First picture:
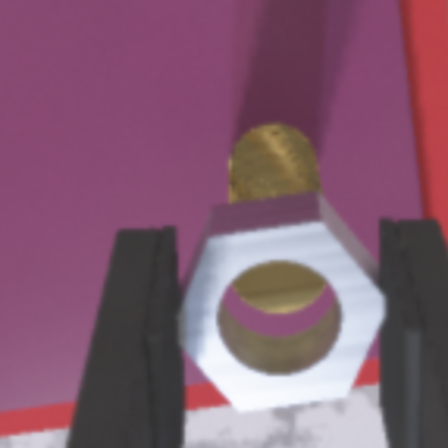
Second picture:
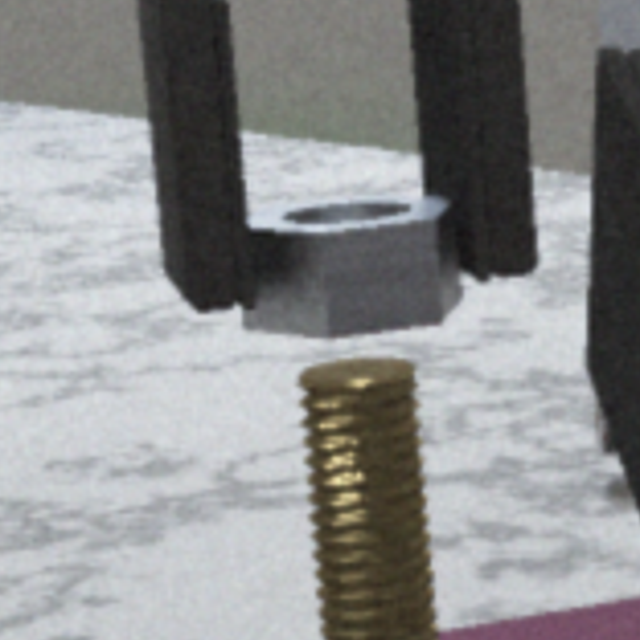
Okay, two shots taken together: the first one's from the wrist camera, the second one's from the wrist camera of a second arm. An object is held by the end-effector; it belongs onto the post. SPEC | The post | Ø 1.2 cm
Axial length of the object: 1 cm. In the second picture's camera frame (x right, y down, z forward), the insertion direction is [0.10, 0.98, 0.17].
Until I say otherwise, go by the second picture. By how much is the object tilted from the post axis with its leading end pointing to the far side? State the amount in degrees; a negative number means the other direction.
0
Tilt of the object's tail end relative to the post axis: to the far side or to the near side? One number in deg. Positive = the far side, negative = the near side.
0
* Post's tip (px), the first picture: (279, 266)
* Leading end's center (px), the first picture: (278, 282)
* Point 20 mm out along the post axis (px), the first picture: (283, 339)
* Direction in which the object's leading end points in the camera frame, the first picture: [0.00, -0.40, 0.92]
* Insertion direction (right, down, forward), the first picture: [-0.01, -0.40, 0.92]
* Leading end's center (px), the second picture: (354, 316)
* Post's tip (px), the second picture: (356, 368)
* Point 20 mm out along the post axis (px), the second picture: (338, 165)
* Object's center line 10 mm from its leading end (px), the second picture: (346, 214)
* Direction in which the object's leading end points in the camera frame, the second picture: [0.09, 0.98, 0.16]
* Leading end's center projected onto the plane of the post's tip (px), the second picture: (359, 369)
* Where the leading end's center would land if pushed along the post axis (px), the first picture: (277, 264)
